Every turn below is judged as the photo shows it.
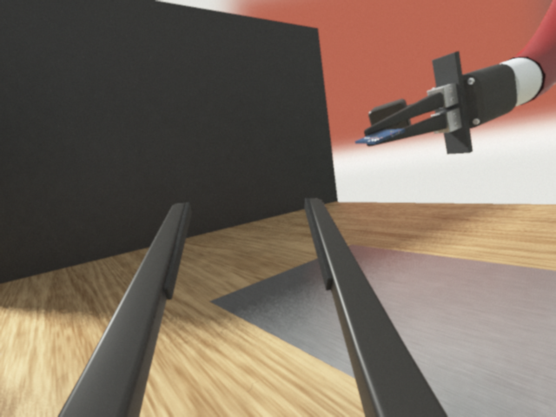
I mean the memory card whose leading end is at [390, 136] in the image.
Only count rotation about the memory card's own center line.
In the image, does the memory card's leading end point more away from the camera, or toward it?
toward
